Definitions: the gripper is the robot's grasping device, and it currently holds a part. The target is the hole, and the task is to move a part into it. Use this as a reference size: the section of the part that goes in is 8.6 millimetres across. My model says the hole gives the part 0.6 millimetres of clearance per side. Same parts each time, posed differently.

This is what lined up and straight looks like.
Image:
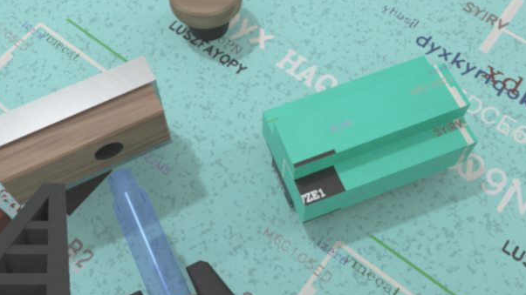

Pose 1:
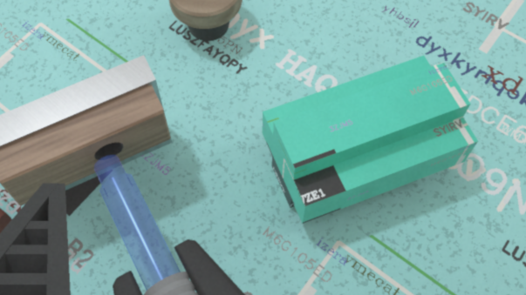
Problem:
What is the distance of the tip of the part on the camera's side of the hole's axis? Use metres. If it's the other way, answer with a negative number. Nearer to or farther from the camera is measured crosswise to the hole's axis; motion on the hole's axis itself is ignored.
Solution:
-0.002
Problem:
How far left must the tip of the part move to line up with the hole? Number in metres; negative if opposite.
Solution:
-0.002
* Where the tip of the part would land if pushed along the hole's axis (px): (103, 156)

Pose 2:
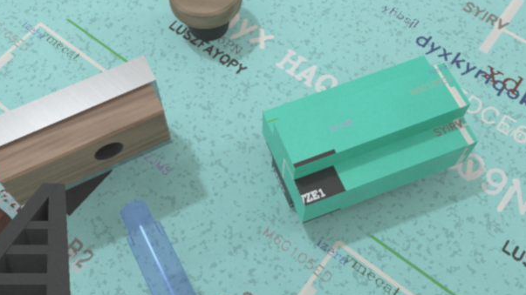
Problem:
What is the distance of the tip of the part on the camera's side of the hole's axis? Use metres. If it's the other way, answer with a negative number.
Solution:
0.003
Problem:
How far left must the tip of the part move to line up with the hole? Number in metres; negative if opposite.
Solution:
0.000
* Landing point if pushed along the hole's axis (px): (107, 147)

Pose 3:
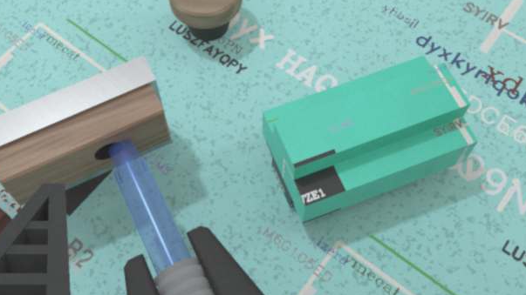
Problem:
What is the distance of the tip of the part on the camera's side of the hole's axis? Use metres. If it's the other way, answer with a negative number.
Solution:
0.000
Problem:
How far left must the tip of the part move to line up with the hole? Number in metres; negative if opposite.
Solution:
0.004
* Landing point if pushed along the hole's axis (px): (120, 146)

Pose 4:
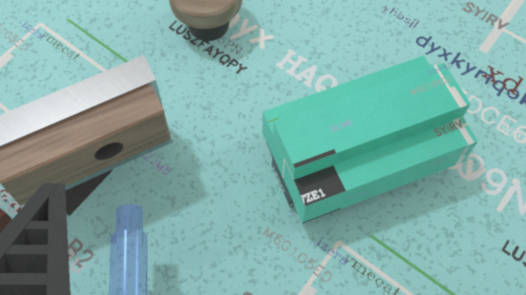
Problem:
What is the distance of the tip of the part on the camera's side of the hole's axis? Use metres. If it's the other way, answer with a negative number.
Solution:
-0.003
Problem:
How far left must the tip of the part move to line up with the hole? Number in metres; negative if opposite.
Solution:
-0.001
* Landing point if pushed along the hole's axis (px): (107, 156)

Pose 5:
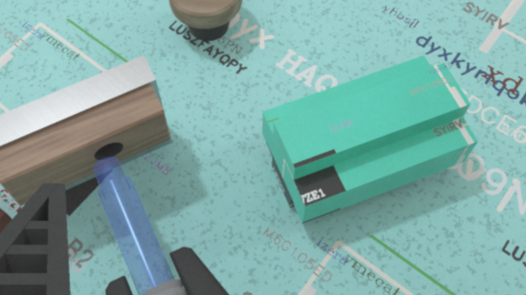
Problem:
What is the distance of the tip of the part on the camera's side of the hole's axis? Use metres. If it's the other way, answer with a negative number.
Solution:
0.000
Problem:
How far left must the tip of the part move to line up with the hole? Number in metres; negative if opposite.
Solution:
-0.003
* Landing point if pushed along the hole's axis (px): (101, 154)

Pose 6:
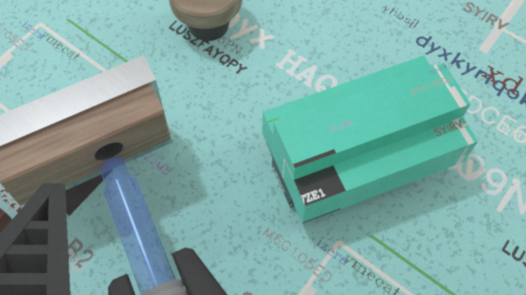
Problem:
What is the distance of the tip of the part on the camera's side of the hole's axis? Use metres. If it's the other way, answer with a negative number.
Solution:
-0.004
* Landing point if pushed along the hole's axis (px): (109, 157)

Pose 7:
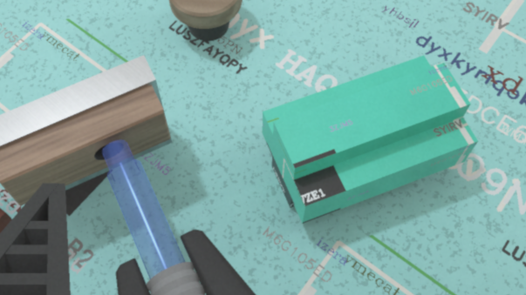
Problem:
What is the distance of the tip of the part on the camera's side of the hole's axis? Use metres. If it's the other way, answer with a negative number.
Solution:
0.005
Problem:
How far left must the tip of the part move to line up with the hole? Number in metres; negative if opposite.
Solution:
0.002
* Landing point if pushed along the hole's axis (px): (112, 142)
